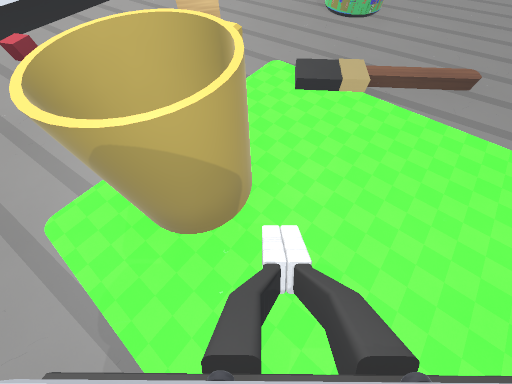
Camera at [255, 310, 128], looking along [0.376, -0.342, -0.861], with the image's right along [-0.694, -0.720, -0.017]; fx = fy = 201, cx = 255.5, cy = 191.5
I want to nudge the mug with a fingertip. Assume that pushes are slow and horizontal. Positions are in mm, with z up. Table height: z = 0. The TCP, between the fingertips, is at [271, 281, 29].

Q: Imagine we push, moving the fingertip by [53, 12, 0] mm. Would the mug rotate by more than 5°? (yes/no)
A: yes
